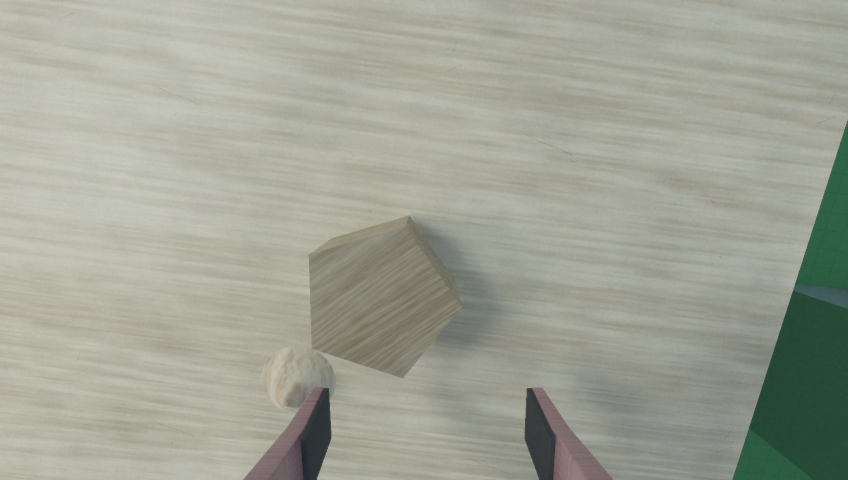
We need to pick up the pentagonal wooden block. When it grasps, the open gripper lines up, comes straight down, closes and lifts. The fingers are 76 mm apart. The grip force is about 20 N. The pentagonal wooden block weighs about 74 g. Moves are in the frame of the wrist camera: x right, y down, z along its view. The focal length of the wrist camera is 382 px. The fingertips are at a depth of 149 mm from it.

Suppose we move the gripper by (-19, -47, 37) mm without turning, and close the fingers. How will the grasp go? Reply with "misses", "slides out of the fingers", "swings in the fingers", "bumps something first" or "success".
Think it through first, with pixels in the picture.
Open fingertips: (309, 281) and (465, 281)
Their height above the table: 17 mm
Way in: clear.
The fingers overlap it by 22 mm from their tips.
Width at the pads: 65 mm
Once gripped, the pads press on it head-on.
Weight: about 74 g
Center of mass: (383, 290), 5 mm horizontally from the middle of where it's gripped
The pads can hold that.
Answer: success

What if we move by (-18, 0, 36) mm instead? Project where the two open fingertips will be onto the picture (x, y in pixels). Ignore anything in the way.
(311, 379) and (468, 379)

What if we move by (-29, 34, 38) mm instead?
(290, 445) and (445, 446)
